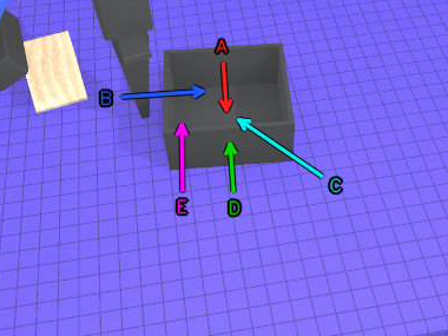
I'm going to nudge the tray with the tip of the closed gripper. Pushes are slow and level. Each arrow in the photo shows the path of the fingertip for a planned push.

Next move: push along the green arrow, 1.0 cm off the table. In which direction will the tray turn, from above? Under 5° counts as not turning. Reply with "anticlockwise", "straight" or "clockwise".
straight
